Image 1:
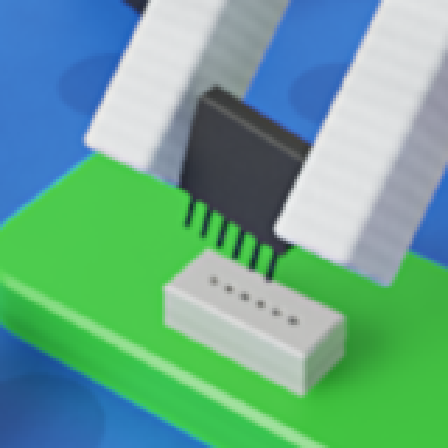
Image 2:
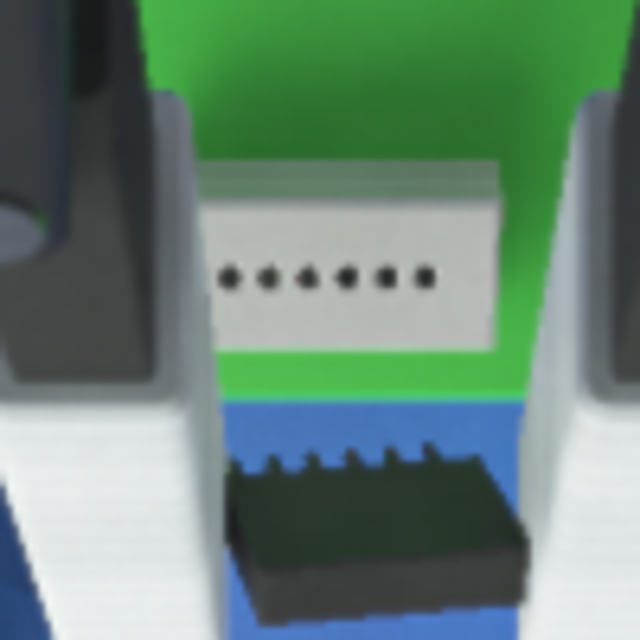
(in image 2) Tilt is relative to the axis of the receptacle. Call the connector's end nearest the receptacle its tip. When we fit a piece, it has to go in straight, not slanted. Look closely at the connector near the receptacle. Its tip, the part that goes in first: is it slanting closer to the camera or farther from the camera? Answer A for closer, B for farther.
B
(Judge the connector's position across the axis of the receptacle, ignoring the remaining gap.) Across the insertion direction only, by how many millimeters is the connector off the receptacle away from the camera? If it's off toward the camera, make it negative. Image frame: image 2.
+6 mm
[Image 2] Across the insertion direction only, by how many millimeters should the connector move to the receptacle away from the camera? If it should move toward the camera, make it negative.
-6 mm
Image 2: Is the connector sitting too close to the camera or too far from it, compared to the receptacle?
Too far
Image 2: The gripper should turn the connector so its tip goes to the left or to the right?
So the tip goes to the right.
